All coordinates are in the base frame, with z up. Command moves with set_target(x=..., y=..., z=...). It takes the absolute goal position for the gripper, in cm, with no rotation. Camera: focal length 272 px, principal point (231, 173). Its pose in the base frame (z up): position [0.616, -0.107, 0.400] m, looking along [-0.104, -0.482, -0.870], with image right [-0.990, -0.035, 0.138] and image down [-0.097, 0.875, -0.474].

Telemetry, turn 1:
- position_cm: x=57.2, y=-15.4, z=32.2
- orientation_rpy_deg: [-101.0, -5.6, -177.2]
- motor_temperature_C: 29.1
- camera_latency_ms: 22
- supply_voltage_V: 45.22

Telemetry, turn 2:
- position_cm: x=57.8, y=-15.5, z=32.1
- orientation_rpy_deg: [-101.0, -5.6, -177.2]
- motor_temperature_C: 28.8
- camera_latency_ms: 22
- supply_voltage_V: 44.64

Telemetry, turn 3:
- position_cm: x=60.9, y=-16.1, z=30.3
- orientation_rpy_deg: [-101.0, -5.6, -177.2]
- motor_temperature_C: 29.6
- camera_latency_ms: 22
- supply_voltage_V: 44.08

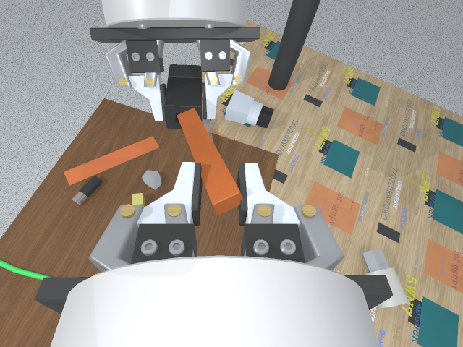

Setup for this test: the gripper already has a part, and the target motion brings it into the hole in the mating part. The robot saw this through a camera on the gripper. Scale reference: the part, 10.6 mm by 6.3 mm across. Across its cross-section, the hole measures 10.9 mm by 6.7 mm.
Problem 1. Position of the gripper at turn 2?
x=57.8, y=-15.5, z=32.1

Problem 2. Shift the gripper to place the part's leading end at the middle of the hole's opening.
set_target(x=61.2, y=-16.8, z=29.2)
